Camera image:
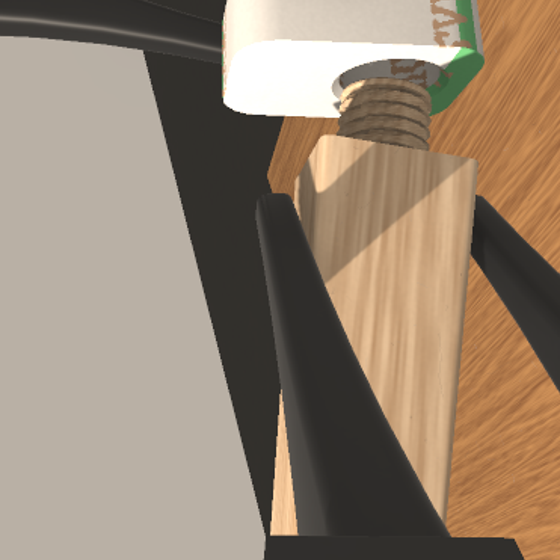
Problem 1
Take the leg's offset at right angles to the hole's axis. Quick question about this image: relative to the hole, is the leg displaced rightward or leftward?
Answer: It's displaced leftward.

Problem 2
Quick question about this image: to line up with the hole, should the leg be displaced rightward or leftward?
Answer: It should be displaced rightward.

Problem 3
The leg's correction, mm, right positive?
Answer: 1 mm

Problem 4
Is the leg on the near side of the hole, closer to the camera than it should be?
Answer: No

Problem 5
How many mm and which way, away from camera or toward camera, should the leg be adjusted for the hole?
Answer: 2 mm toward the camera.

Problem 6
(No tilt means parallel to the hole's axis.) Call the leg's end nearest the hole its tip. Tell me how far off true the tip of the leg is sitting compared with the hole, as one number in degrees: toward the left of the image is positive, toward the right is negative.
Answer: -7.8°
